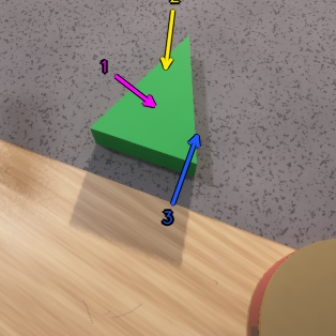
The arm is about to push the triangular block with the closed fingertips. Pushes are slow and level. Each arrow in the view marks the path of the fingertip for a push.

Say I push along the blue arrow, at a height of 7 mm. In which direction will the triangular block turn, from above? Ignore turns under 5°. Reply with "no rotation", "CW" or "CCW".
CCW

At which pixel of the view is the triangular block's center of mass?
(159, 113)

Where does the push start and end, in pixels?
From (172, 203) to (196, 136)
